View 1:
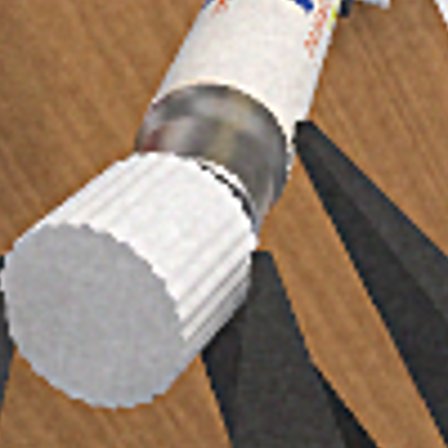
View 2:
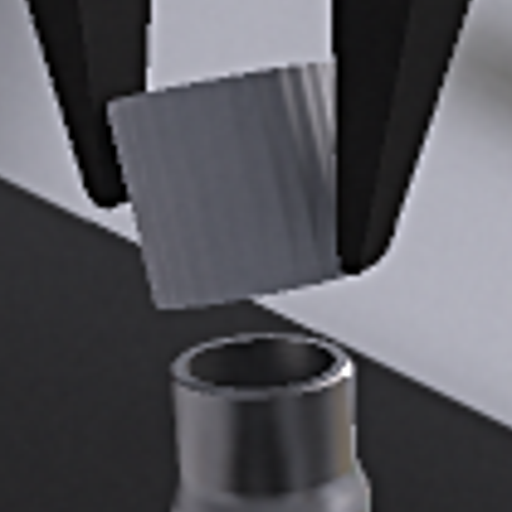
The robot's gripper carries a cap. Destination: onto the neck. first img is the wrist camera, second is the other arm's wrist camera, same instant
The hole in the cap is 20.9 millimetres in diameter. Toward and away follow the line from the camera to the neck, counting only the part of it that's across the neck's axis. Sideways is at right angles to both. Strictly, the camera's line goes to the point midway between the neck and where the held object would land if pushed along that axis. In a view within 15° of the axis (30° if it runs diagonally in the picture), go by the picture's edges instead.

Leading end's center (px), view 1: (171, 240)
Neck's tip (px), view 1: (185, 222)
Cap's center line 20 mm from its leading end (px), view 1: (96, 311)
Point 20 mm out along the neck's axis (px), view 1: (152, 304)
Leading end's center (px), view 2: (267, 284)
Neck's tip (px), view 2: (261, 362)
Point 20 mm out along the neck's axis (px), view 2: (248, 184)
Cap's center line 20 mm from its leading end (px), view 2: (226, 99)
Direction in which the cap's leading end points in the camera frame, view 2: [0.18, 0.94, 0.29]
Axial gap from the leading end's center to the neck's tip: 8.4 mm
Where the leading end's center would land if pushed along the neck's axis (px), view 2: (272, 356)
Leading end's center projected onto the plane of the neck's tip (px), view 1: (184, 208)
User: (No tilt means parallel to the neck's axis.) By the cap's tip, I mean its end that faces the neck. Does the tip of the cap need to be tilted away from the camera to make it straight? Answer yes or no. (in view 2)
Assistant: yes
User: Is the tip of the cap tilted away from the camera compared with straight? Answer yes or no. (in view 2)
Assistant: no
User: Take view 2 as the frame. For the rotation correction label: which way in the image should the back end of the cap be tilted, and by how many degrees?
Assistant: Right, 9°
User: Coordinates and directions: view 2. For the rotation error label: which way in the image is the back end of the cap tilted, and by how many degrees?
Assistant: Left, 9°
